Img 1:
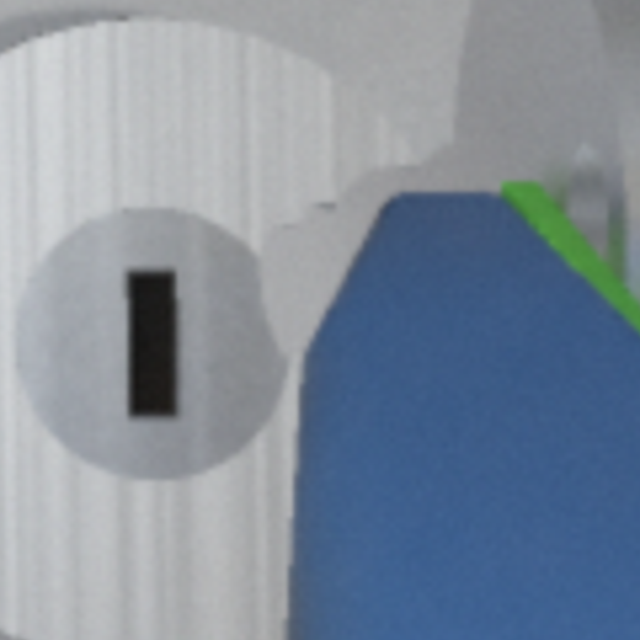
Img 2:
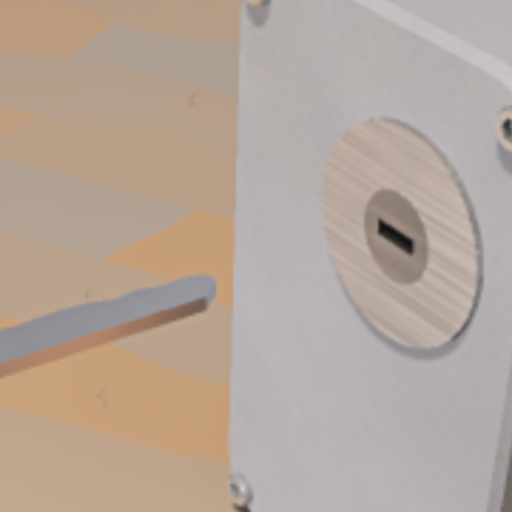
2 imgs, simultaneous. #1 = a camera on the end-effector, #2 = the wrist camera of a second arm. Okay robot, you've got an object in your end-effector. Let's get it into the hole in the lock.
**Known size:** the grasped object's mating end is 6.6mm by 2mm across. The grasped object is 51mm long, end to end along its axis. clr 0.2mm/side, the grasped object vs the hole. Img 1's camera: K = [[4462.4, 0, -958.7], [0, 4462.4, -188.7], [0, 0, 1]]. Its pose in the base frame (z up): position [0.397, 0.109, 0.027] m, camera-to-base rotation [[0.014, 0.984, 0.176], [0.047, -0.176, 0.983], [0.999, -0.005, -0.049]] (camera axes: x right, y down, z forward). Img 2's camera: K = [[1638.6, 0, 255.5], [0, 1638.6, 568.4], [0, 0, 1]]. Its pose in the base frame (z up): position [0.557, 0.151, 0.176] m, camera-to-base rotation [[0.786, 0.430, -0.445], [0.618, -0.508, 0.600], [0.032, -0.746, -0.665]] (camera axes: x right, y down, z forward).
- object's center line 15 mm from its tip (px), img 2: [105, 318]
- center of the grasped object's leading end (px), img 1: [284, 273]
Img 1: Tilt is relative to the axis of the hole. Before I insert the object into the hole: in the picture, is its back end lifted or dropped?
Lifted
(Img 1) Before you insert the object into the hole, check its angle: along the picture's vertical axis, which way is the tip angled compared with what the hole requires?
Down
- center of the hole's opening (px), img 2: [396, 237]
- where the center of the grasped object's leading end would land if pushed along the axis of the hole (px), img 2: [376, 223]
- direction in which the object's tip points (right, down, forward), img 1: [0.05, 0.14, 0.99]
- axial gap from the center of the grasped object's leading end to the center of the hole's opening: 26.5 mm
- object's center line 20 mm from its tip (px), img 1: [410, 251]
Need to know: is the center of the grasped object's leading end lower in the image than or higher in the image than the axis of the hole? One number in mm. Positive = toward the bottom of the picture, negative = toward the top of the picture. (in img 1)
-4.0
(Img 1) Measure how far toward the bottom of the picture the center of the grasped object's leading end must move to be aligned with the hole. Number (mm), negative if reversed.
4.0
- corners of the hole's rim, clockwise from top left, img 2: [379, 217], [414, 240], [413, 256], [377, 233]
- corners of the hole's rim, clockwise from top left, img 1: [125, 268], [176, 268], [179, 419], [128, 419]
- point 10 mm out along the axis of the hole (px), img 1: [197, 353]
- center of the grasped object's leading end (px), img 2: [212, 284]
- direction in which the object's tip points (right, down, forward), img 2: [0.83, -0.35, 0.43]
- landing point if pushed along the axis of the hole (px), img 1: [154, 257]
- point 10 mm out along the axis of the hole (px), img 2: [336, 260]
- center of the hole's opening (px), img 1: [152, 343]
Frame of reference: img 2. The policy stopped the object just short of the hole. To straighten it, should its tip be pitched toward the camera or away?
Its tip should be pitched away from the camera.
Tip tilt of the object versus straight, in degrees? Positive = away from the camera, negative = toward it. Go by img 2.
-3.0°
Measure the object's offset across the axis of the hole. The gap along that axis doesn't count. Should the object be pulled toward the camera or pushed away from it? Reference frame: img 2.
pulled
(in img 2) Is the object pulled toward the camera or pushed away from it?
pushed
